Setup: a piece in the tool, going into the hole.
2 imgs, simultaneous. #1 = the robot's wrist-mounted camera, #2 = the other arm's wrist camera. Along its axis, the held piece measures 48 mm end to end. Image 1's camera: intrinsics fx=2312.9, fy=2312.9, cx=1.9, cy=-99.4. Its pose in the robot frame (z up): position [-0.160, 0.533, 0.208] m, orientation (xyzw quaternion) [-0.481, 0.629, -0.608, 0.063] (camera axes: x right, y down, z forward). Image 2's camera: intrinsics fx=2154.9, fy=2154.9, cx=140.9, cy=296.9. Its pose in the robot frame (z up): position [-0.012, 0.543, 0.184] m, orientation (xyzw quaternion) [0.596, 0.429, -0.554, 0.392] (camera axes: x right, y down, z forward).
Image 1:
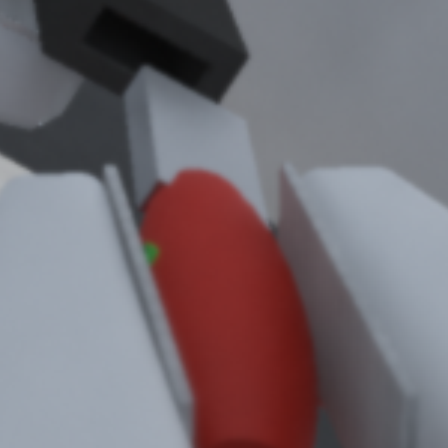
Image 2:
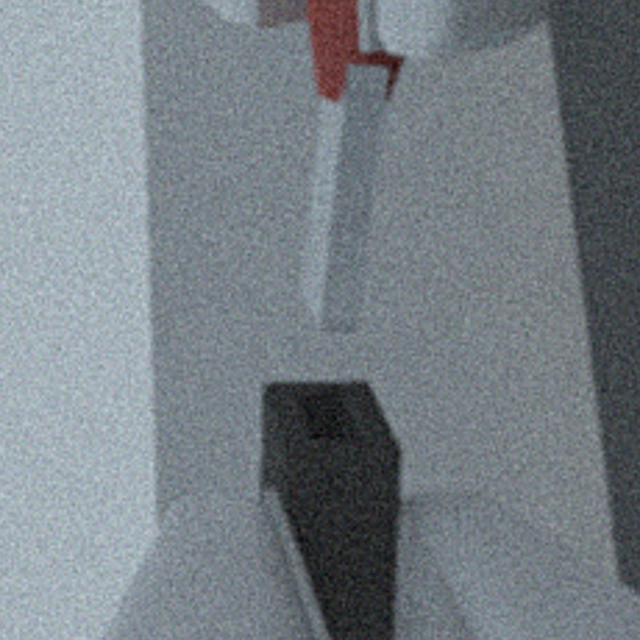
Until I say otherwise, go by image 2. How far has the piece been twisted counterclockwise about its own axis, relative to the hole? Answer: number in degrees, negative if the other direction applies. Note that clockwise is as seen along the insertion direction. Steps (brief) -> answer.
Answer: Across its leading end, its midline runs from (310, 311) to (346, 313)
Matched to the hole, that would run from (310, 311) to (346, 313)
So it's rolled about 0°
So: 0
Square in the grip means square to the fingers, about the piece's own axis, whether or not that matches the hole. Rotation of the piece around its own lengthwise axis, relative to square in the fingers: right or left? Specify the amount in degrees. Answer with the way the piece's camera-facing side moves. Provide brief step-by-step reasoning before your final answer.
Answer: Across its leading end, its midline runs from (310, 311) to (346, 313)
Square in the fingers, that would run from (314, 313) to (342, 310)
So it's rolled about 30° left
So: left, 30°
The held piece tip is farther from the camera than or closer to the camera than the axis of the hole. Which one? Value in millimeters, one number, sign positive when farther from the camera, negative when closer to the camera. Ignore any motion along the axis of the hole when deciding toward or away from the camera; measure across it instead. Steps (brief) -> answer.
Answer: Image 2: leading end at (328, 312), hole at (329, 414)
Image 1: leading end at (184, 105), hole at (146, 55)
Let g be the gap along the axis, d the offset away from image 2's camera, and s the offset to the right in image 2
s ≈ -0.3 mm
In image 2 it looks 7.3 mm out along the axis: 0.94 g + 0.35 d = 7.3
In image 1 it looks 4.4 mm out along the axis: 0.36 g + 0.77 d + 0.53 s = 4.4
Solving: g = 6.7 mm, d = 2.8 mm
So: 2.8
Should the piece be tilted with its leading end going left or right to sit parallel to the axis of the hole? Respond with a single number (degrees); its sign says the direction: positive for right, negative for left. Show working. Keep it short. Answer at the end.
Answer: Leading end at (328, 312)
10 mm back along its center line: (344, 175)
If it were straight, that would be at (333, 175)
The difference has a component of 11.1 px right
At about 14.43 px/mm, that's 11.1 / 14.43 = 0.8 mm
Its back end leans asin(0.8 / 10) = 5° that way, so its leading end points left
So: 5
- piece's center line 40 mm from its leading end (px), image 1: (235, 400)
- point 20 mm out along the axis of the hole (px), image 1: (174, 155)
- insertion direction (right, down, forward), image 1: [-0.04, -0.28, 0.96]
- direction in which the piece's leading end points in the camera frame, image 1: [0.00, -0.35, 0.94]
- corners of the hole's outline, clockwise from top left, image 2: (296, 391), (342, 391), (364, 438), (315, 439)
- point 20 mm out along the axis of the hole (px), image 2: (337, 138)
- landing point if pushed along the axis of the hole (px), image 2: (326, 401)
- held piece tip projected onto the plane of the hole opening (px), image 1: (174, 73)
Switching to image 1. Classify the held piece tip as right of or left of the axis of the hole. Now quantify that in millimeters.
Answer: right, 1.7 mm
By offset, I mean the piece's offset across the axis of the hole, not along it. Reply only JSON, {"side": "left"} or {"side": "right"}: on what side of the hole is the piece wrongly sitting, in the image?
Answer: {"side": "right"}
